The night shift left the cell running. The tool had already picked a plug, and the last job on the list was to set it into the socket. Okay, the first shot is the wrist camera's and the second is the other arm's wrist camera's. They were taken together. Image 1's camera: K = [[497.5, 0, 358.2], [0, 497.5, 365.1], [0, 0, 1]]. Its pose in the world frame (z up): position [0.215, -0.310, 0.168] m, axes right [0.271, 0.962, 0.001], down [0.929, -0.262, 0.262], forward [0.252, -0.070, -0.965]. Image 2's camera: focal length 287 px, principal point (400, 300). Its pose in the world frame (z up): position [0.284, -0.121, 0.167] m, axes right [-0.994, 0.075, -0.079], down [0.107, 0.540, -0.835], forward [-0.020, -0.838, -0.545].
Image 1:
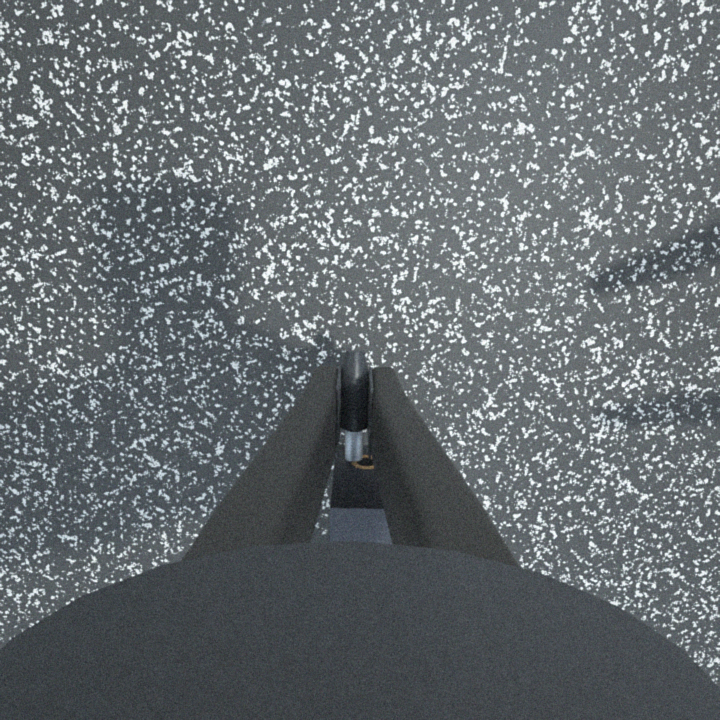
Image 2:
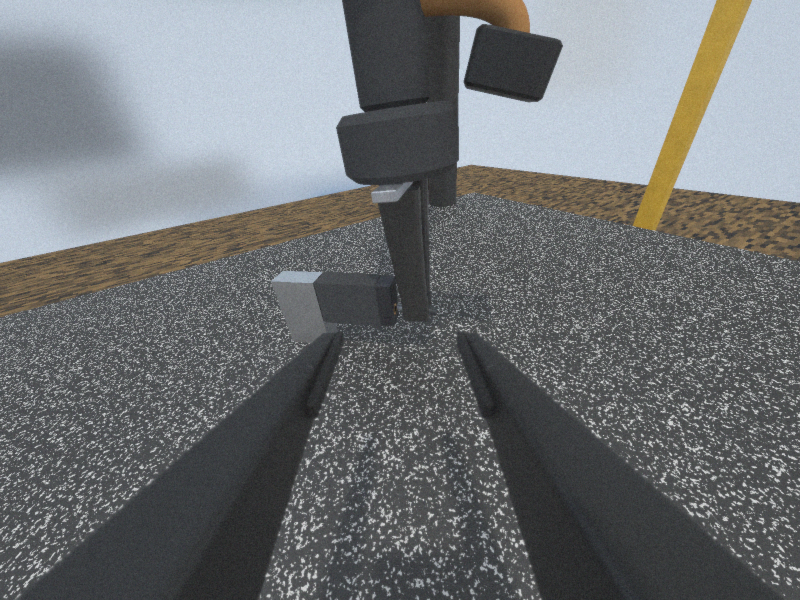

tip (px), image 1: (353, 460)
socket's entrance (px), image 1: (366, 462)
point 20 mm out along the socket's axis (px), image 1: (368, 402)
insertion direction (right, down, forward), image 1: [-0.02, 0.96, 0.26]
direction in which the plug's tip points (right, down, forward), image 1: [-0.02, 0.99, 0.17]
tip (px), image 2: (396, 306)
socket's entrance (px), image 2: (395, 309)
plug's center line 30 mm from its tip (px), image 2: (430, 311)
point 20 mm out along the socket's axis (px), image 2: (417, 310)
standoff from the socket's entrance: 0.3 mm
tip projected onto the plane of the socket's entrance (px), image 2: (396, 306)
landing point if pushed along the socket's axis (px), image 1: (353, 461)
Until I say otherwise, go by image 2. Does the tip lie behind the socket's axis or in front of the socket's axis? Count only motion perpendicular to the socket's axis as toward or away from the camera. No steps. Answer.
behind
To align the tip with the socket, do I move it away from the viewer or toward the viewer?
toward
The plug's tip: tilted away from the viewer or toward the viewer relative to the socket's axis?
toward
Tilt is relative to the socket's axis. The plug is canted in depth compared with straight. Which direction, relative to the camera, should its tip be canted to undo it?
Away from the camera
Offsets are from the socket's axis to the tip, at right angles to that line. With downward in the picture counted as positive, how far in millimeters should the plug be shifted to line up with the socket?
+2.3 mm
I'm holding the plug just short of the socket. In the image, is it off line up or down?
up
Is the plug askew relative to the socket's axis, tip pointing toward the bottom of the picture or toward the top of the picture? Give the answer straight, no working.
up
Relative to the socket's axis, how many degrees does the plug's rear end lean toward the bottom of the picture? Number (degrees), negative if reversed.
4.5
